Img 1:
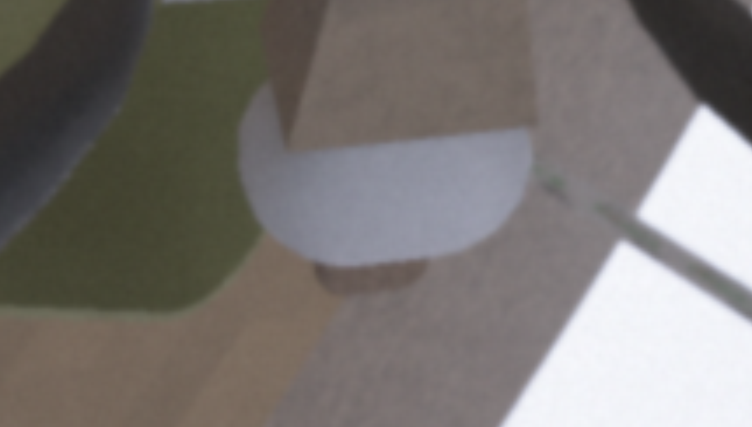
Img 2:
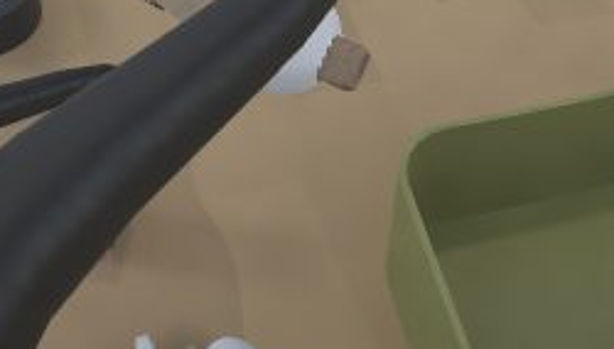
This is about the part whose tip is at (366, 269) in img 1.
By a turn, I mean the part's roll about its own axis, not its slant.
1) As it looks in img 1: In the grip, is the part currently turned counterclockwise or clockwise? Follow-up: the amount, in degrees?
counterclockwise, 8°

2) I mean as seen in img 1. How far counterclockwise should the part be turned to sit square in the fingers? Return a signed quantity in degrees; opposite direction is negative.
-8

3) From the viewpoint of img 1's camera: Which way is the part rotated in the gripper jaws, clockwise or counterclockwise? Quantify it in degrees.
counterclockwise, 8°

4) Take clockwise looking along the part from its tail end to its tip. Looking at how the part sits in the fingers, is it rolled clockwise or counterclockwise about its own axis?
counterclockwise
